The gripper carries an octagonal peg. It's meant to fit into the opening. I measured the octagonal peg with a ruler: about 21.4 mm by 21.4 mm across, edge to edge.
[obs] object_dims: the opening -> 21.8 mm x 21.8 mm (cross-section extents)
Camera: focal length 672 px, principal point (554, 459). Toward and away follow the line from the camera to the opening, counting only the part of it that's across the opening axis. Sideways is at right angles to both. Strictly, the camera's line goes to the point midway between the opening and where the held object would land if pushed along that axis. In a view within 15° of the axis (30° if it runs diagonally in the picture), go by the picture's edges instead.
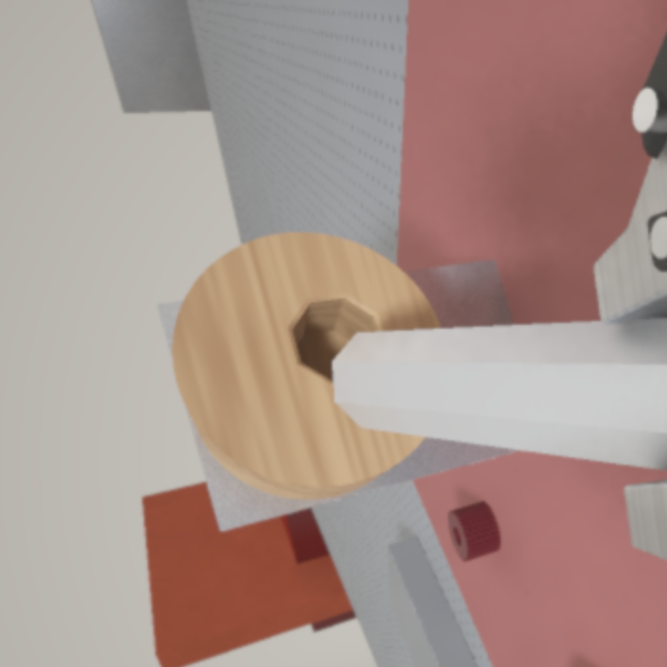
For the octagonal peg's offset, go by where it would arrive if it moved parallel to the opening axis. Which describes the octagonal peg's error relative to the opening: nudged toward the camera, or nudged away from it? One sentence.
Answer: It's nudged toward the camera.
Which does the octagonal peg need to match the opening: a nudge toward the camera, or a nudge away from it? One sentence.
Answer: It needs a nudge away from the camera.
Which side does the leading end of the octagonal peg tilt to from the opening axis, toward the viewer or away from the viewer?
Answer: away
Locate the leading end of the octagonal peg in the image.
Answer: (376, 380)
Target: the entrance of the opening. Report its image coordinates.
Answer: (338, 338)
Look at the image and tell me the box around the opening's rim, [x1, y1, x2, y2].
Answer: [293, 297, 382, 379]
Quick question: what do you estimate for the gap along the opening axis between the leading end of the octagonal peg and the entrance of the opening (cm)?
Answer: 2.64
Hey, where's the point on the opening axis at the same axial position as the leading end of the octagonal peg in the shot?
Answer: (351, 304)
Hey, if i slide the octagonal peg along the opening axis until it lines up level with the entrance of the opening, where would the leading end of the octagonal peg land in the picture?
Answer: (360, 404)
